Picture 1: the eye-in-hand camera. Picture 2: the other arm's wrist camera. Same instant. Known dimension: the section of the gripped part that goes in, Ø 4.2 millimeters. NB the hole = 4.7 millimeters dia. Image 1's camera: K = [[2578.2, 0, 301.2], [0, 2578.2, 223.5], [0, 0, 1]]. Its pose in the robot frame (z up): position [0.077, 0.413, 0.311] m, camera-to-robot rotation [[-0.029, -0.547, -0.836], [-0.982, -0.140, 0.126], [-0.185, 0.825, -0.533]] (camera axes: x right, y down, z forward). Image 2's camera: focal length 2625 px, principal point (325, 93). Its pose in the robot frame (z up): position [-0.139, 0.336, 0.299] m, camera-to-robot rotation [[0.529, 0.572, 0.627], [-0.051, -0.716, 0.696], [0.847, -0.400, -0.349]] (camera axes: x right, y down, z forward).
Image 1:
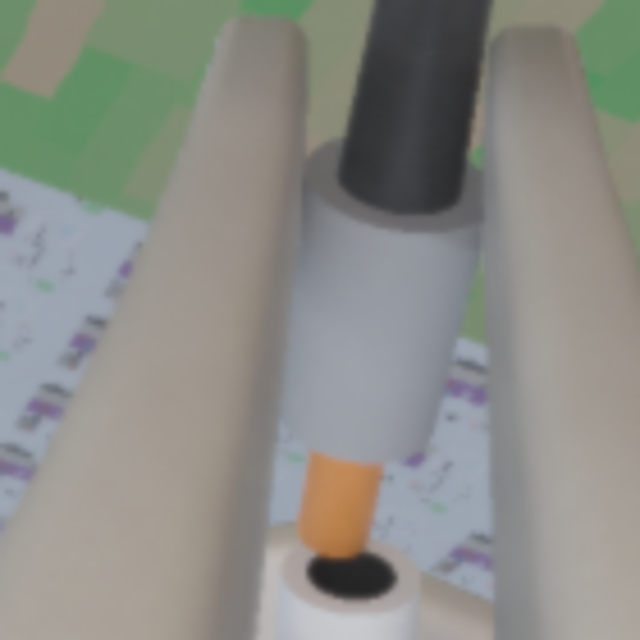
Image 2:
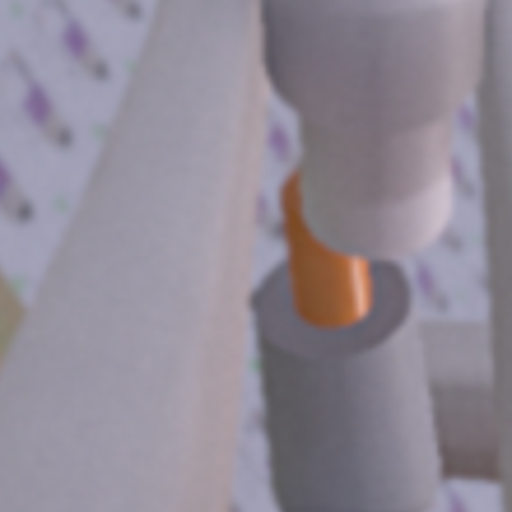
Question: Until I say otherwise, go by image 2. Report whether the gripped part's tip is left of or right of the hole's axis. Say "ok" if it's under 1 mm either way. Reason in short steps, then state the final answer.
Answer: Leading end at (317, 188), hole at (376, 203)
Gap along the axis ≈ 0.4 mm
Pushed straight in, it lands at (317, 184)
Its miss has a component of 58.6 px left
Scale that way ≈ 19.54 px/mm
Offset = 58.6 / 19.54 = 3.0 mm
So: Left

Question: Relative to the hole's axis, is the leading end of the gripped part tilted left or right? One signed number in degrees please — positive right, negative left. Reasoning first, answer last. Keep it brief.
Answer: Leading end at (317, 188)
20 mm back along its center line: (351, 446)
If it were straight, that would be at (327, 424)
The difference has a component of 23.5 px right
At about 17.64 px/mm, that's 23.5 / 17.64 = 1.3 mm
Its rear end leans asin(1.3 / 20) = 4° that way, so its leading end points left
So: -4

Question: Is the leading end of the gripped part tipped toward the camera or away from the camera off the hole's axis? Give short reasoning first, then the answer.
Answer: Leading end at (317, 188)
20 mm back along its center line: (351, 446)
If it were straight, that would be at (327, 424)
The difference has a component of 24.0 px toward the camera
At about 14.26 px/mm, that's 24.0 / 14.26 = 1.7 mm
Its rear end leans asin(1.7 / 20) = 5° that way, so its leading end points away from the camera
So: Away

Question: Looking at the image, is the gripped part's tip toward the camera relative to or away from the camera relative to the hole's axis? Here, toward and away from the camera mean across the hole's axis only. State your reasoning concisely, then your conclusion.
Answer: Image 2: leading end at (317, 188), hole at (376, 203)
Image 1: leading end at (332, 534), hole at (351, 574)
Let g be the gap along the axis, d the offset away from image 2's camera, and s the offset to the right in image 2
s ≈ -3.0 mm
In image 2 it looks -0.8 mm out along the axis: 0.67 g - 0.75 d - 0.01 s = -0.8
In image 1 it looks -1.2 mm across the axis (right is positive): -1.0 d - 0.07 s = -1.2
Solving: g = 0.3 mm, d = 1.4 mm
So: Away
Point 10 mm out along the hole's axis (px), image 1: (366, 415)
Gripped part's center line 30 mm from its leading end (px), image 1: (423, 56)
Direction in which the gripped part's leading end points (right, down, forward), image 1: [-0.14, 0.85, 0.51]
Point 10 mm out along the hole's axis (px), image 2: (378, 327)
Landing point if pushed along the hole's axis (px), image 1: (332, 540)
